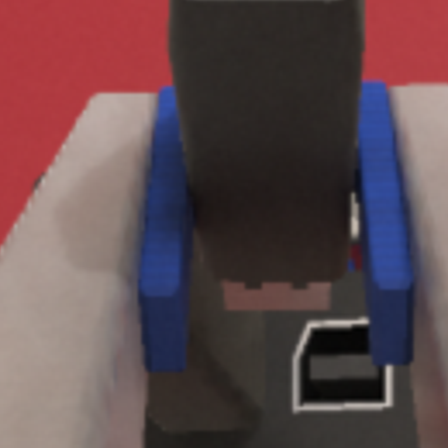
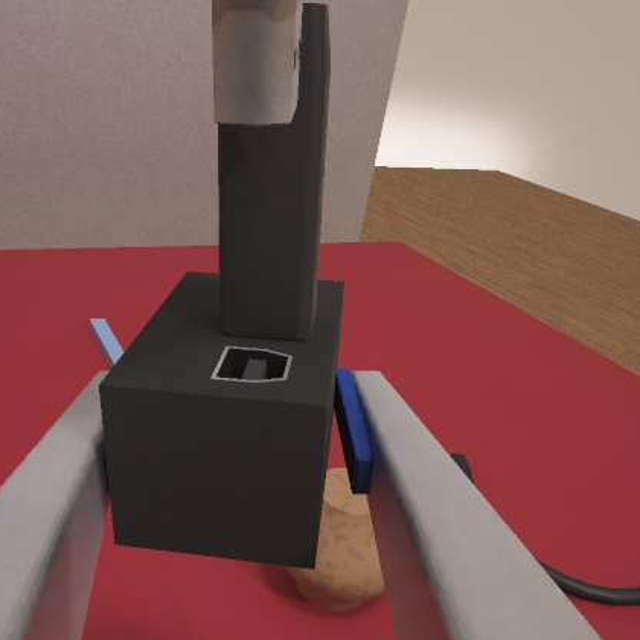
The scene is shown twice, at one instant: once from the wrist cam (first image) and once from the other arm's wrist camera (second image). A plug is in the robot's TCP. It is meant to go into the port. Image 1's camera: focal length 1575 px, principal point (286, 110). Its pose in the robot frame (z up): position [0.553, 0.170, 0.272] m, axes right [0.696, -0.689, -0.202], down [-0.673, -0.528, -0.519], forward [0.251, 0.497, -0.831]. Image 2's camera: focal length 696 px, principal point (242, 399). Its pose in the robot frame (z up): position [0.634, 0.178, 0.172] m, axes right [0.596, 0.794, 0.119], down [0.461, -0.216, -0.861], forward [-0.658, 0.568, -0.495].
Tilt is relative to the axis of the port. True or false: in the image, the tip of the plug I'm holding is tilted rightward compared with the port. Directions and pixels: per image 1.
False
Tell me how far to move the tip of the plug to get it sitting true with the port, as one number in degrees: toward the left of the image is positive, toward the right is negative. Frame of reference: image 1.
-12°
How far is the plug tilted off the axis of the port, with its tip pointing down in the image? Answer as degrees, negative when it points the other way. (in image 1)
+2
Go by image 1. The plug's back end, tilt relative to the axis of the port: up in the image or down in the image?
Up
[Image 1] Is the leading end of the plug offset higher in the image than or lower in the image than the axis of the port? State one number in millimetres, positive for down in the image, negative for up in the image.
+0.1
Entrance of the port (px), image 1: (341, 364)
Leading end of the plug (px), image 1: (278, 267)
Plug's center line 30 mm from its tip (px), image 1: (271, 91)
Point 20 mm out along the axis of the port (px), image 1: (298, 298)
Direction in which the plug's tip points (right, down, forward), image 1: [0.01, 0.45, 0.89]
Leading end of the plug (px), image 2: (257, 113)
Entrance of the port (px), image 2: (253, 364)
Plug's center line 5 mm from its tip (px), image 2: (258, 59)
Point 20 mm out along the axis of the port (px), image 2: (257, 194)
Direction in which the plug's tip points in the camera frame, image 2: [0.00, 0.76, 0.65]
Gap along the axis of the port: 28.0 mm
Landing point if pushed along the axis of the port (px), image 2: (253, 364)
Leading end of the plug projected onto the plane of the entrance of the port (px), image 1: (342, 365)
